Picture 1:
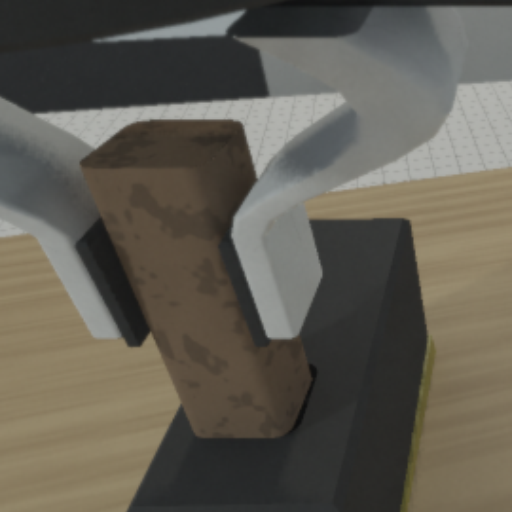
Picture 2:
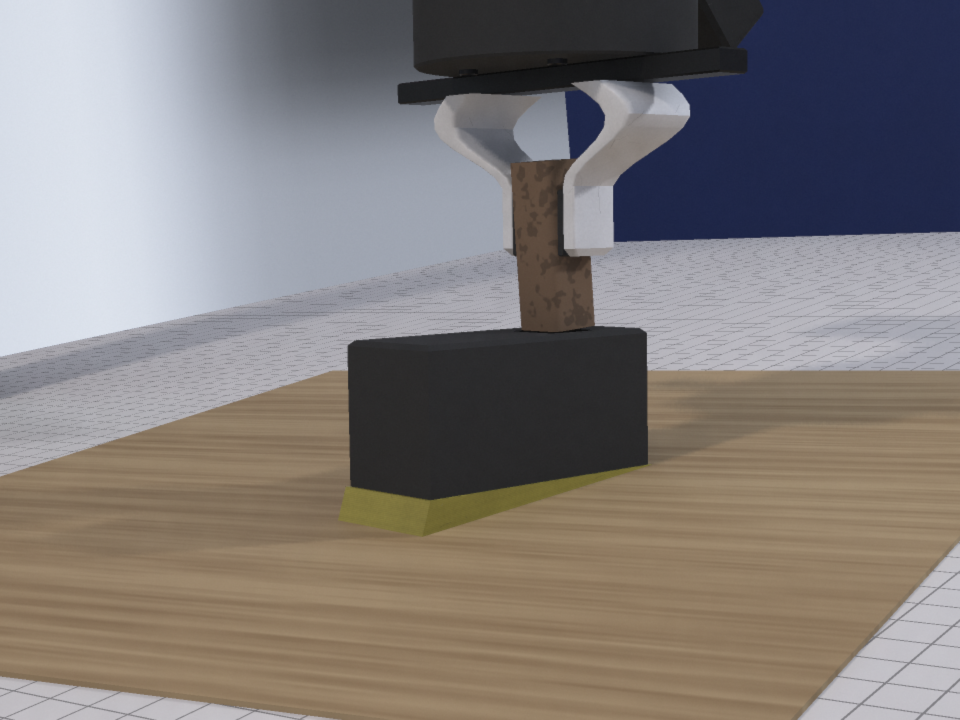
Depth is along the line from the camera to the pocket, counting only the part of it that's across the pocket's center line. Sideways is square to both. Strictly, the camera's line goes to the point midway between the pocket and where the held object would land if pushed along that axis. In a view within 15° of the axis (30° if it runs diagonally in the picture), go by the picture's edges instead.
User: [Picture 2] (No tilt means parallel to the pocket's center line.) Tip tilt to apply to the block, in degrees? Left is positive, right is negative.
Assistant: +2.9°

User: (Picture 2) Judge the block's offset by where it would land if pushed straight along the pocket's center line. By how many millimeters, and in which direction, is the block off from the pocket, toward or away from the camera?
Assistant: 1.4 mm away from the camera

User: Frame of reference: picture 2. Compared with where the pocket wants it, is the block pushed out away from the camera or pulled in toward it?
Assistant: Pushed out

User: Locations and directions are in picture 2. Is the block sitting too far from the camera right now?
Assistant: Yes

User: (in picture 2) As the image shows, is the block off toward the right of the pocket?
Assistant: Yes

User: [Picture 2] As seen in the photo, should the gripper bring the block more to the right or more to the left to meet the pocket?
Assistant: It should bring it more to the left.

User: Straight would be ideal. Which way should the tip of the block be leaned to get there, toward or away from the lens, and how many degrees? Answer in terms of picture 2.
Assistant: Toward the lens, 2.9°

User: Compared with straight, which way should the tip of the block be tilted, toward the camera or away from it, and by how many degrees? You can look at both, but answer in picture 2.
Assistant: Toward the camera, 2.9°
